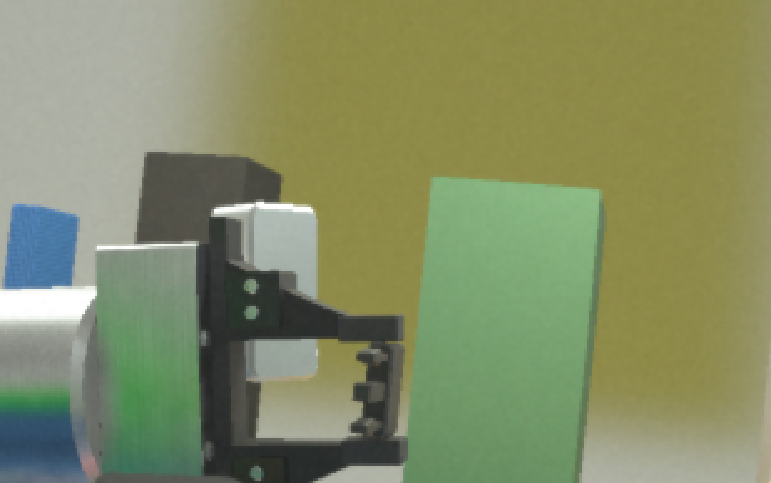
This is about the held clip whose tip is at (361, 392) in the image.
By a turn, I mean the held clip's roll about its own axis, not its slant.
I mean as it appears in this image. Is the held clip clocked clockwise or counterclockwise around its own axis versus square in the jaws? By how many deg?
Clockwise, 7 degrees
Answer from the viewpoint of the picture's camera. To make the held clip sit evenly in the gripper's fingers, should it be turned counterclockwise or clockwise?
Counterclockwise
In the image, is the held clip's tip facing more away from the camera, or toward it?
Toward
